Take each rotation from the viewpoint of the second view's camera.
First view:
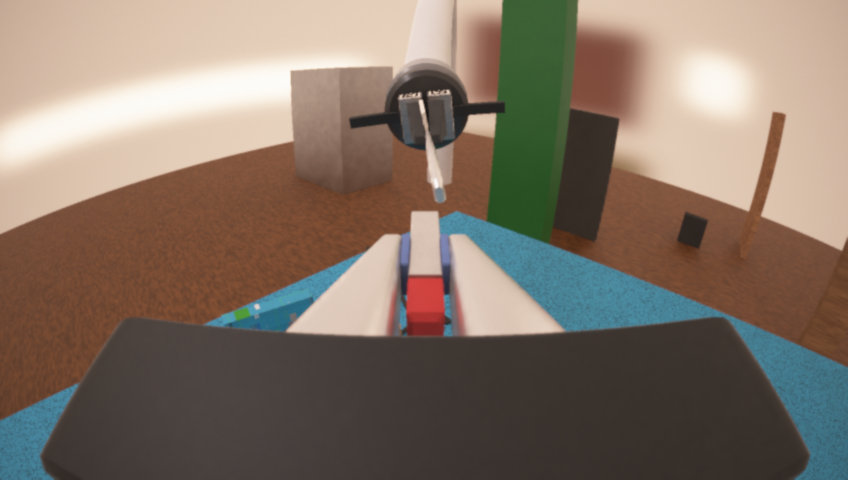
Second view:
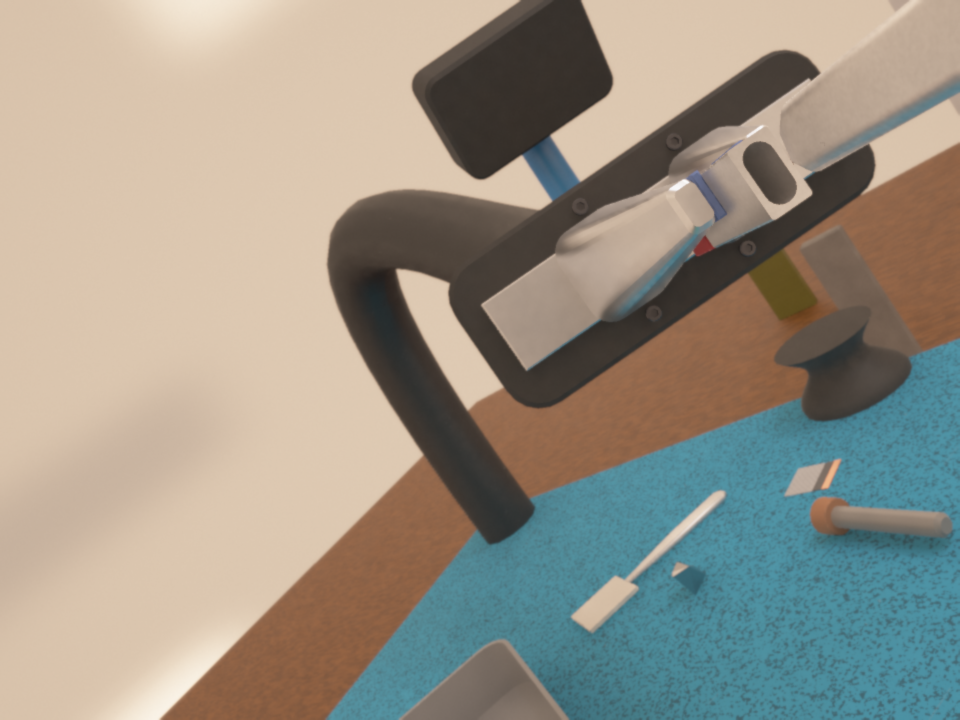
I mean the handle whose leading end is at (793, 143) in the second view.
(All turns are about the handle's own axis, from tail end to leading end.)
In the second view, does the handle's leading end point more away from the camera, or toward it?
away

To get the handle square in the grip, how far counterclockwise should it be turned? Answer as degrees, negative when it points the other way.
5
